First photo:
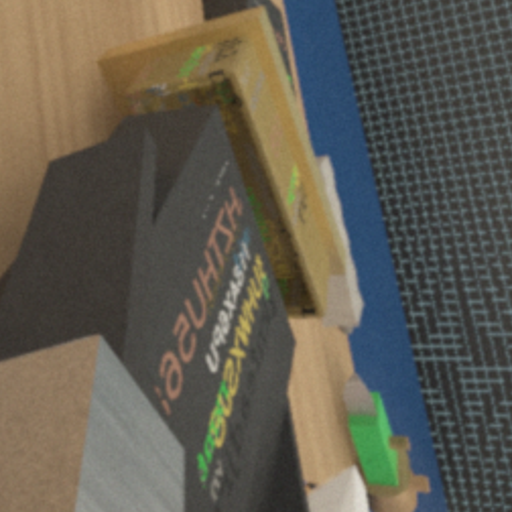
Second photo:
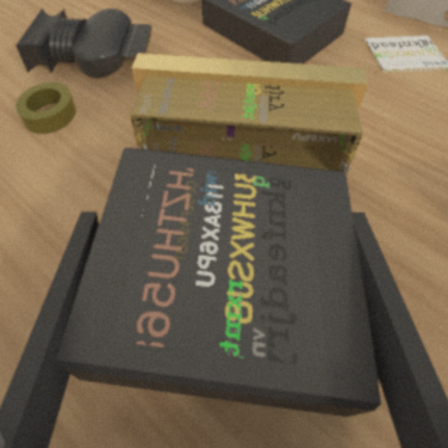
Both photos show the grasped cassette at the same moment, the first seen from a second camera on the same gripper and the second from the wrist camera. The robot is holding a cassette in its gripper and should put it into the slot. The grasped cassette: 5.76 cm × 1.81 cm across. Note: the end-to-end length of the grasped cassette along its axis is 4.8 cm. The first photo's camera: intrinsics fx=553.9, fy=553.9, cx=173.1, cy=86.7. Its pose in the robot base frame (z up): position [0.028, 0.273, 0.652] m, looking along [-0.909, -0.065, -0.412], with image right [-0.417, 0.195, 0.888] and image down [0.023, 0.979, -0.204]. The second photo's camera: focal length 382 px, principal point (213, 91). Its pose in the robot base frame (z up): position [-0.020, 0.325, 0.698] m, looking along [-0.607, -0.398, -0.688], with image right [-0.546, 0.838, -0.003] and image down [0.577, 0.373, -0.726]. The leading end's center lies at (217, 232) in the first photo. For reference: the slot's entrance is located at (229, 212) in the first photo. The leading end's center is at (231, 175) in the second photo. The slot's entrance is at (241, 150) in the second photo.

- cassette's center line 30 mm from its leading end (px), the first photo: (165, 369)
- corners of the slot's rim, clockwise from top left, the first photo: (137, 103), (226, 83), (312, 310), (232, 313)
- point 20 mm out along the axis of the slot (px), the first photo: (208, 284)
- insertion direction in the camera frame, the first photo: [0.28, -0.46, 0.84]
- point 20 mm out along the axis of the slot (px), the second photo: (237, 212)
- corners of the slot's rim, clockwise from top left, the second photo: (140, 120), (351, 137), (336, 178), (148, 161)
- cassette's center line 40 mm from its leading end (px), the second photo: (217, 345)
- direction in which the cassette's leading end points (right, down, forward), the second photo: [0.10, -0.72, 0.68]
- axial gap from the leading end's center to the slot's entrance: 9.1 mm
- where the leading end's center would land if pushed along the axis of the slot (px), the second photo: (233, 149)
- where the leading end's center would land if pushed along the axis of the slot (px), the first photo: (227, 203)

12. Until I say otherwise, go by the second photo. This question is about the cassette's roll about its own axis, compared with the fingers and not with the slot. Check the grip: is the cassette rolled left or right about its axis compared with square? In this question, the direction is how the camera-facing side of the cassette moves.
right

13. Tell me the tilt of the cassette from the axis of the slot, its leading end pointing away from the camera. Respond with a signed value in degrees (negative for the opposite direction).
-3

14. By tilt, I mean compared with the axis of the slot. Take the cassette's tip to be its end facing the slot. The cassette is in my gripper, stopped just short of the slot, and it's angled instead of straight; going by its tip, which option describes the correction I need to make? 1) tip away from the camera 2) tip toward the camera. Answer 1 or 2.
1

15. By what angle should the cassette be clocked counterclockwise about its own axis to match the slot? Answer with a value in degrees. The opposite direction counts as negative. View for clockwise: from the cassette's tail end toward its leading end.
3

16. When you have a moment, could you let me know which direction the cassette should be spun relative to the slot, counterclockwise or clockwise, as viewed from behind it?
Counterclockwise
